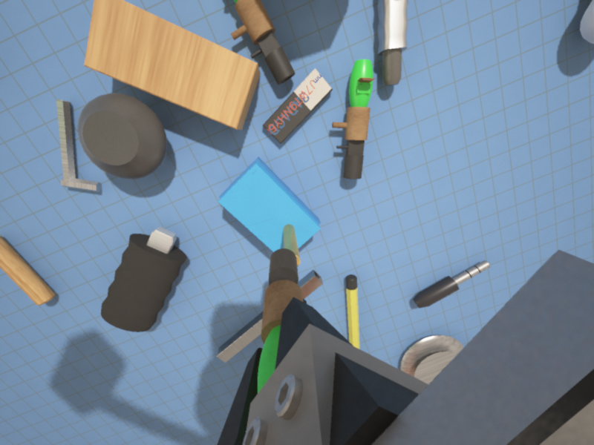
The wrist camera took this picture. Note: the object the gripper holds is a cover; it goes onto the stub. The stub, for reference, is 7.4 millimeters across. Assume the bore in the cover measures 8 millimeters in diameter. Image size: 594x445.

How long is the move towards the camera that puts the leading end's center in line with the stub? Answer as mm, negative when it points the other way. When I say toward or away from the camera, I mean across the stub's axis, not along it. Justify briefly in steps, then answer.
Leading end at [283, 259], stub at [292, 262]
Gap along the axis ≈ 4.4 mm
Pushed straight on, it lands at [283, 255]
Its miss has a component of 7.5 px nearer to the camera
Scale that way ≈ 1.9 px/mm
Offset = 7.5 / 1.9 = 3.9 mm
Answer: -3.9

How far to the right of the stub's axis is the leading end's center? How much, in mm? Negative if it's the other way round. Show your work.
Leading end at [283, 259], stub at [292, 262]
Gap along the axis ≈ 4.4 mm
Pushed straight on, it lands at [283, 255]
Its miss has a component of 9.0 px to the left
Scale that way ≈ 2.11 px/mm
Offset = 9.0 / 2.11 = 4.3 mm
Answer: -4.3

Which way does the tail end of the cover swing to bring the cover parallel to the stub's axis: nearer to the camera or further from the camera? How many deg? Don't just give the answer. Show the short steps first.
Leading end at [283, 259]
30 mm back along its center line: [283, 305]
If it were straight, that would be at [285, 298]
The difference has a component of 7.6 px further from the camera
At about 2.42 px/mm, that's 7.6 / 2.42 = 3.1 mm
Its tail end leans asin(3.1 / 30) = 6° that way, so its leading end points nearer to the camera
Answer: nearer, 6°

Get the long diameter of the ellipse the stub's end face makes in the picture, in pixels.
13 px

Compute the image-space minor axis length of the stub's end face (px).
12 px

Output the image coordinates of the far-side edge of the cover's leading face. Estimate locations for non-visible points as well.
[284, 270]

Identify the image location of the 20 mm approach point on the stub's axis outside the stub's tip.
[295, 284]

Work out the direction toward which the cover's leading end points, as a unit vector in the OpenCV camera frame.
[-0.05, -0.42, 0.91]

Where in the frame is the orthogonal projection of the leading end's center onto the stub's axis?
[293, 266]

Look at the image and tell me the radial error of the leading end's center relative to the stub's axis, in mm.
5.8 mm
